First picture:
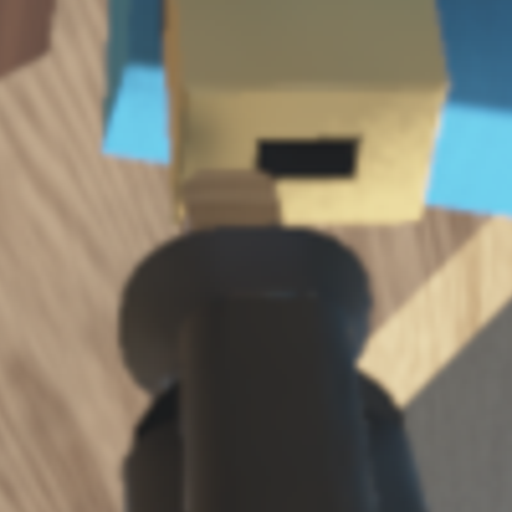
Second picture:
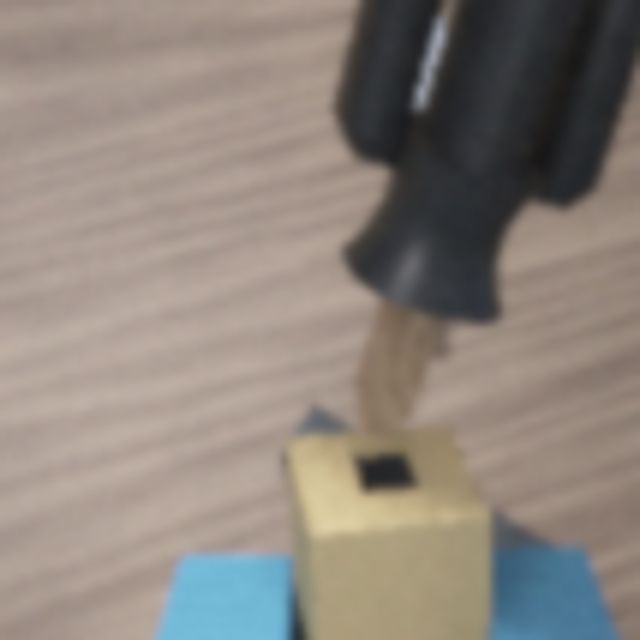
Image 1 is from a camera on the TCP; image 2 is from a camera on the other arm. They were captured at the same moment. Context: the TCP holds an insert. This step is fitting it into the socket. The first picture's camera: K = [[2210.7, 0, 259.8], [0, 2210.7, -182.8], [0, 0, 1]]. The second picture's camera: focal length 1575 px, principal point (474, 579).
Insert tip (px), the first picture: (224, 183)
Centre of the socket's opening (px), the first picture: (306, 160)
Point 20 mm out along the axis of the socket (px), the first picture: (339, 464)
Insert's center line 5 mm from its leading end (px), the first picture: (232, 234)
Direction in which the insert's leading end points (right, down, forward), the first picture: [-0.11, -0.44, 0.89]
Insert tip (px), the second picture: (372, 426)
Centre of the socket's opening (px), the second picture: (384, 472)
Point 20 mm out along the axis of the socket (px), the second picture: (380, 222)
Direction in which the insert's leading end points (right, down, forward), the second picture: [-0.33, 0.83, 0.45]
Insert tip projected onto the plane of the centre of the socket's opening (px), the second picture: (372, 443)
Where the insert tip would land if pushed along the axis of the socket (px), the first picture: (222, 162)
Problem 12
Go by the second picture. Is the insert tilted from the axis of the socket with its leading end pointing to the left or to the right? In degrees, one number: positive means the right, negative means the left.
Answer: -18.5
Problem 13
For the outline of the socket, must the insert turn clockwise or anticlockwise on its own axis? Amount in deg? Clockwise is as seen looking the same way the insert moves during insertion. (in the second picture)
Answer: Clockwise, 0.7 degrees
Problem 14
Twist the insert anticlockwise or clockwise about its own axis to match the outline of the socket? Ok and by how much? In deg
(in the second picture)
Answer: Clockwise, 0.7 degrees
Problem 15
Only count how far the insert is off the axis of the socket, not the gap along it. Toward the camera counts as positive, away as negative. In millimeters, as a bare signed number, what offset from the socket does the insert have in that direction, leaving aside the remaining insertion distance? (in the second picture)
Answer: -5
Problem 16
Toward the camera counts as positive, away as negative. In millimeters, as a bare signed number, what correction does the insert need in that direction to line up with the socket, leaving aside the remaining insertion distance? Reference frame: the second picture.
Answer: 5
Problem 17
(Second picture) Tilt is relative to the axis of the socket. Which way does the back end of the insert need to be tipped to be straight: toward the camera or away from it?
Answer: The back end needs to be tipped toward the camera.
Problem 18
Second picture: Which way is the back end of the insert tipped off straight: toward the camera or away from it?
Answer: The back end is tipped away from the camera.
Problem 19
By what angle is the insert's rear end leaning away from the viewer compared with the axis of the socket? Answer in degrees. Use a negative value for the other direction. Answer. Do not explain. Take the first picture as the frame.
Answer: -18.3
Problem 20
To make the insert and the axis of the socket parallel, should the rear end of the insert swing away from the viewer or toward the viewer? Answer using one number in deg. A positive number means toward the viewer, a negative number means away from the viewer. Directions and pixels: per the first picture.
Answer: -18.3
